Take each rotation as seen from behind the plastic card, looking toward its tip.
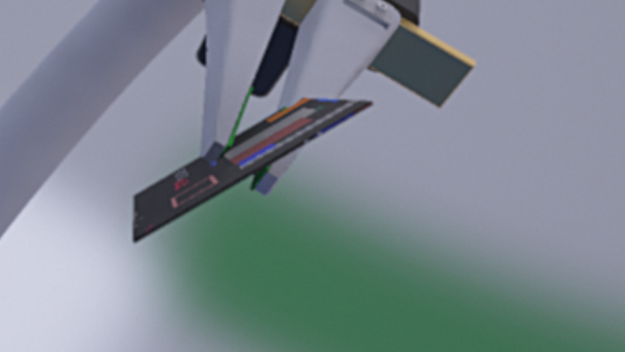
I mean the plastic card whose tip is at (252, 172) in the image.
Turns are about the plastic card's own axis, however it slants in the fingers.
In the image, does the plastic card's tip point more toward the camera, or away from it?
toward
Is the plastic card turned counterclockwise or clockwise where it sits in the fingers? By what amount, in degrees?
counterclockwise, 28 deg
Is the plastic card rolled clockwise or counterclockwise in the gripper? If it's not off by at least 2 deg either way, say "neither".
counterclockwise
